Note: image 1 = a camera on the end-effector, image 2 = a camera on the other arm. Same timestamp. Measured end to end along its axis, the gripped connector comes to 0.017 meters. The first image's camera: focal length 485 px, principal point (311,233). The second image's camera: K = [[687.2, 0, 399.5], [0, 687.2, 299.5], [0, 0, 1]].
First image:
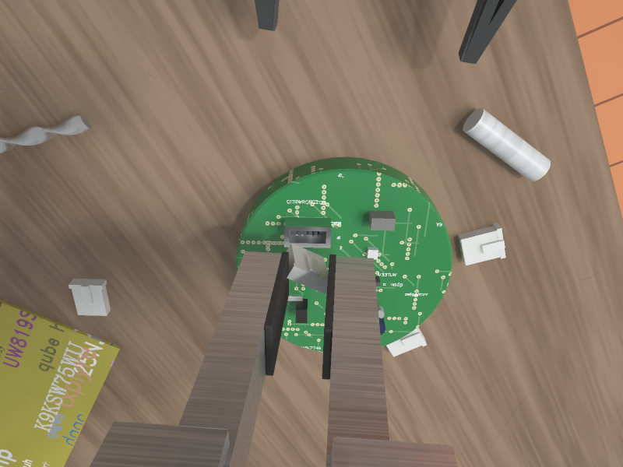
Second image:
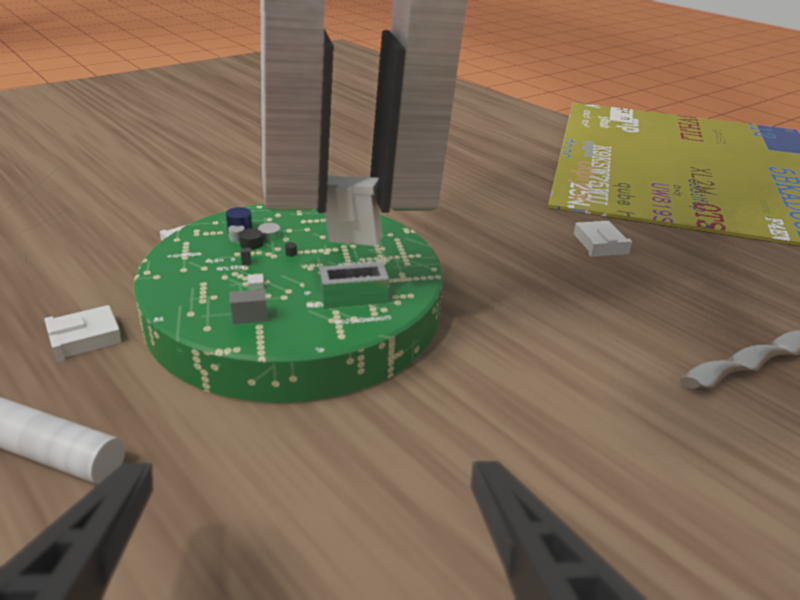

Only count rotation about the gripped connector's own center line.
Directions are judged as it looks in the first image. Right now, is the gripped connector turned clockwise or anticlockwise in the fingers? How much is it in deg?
clockwise, 29°
